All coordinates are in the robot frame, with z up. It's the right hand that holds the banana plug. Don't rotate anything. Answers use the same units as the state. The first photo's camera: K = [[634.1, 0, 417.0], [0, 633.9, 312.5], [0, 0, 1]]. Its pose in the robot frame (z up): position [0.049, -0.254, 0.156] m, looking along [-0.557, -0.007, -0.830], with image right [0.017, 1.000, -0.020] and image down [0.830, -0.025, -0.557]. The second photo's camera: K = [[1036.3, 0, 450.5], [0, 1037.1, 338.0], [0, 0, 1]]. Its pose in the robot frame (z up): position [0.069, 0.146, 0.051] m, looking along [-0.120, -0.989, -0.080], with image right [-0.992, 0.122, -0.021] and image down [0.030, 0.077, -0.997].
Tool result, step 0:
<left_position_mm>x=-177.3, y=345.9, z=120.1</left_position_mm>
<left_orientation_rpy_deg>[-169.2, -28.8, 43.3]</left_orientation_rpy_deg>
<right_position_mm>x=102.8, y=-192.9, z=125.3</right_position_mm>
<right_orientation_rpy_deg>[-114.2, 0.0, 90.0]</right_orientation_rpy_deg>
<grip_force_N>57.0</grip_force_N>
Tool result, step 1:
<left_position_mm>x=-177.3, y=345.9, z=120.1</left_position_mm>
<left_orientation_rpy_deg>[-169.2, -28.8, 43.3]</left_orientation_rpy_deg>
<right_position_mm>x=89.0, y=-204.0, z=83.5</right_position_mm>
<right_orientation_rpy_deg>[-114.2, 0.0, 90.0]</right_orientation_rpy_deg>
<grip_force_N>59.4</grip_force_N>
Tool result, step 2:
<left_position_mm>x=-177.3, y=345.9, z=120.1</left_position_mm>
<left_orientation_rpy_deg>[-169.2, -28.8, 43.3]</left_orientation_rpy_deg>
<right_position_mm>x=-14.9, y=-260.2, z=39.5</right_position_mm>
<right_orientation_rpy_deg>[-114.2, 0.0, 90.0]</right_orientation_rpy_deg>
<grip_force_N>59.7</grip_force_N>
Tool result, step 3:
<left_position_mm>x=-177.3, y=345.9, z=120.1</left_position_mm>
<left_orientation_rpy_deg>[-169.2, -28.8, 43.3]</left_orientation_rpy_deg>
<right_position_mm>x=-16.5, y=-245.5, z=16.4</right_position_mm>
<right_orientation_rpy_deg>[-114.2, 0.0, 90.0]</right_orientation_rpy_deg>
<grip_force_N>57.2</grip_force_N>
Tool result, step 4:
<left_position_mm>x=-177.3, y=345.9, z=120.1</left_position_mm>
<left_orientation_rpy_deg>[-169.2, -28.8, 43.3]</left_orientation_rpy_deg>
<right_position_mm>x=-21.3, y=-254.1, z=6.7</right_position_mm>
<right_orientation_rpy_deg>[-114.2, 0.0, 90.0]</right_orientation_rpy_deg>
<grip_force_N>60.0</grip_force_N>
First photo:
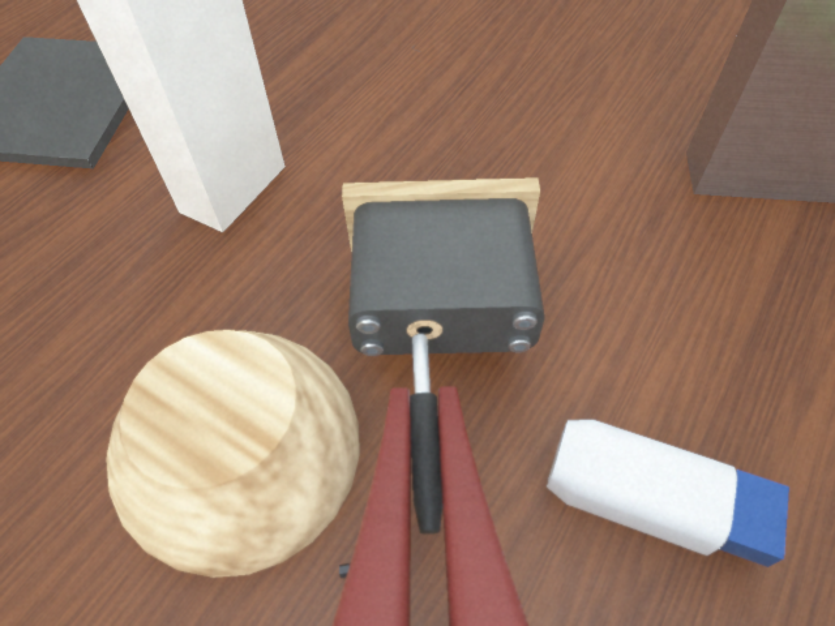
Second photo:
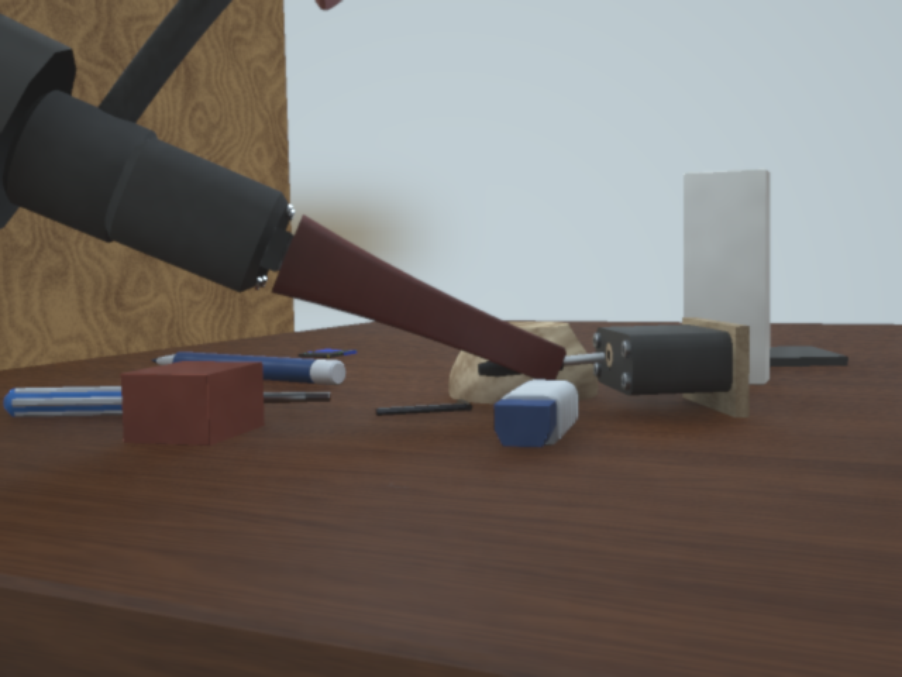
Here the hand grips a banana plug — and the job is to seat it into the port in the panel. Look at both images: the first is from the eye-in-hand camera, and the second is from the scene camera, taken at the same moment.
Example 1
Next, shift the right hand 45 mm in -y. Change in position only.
x=0.0, y=-45.0, z=0.0

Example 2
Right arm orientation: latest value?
[-114.2, 0.0, 90.0]
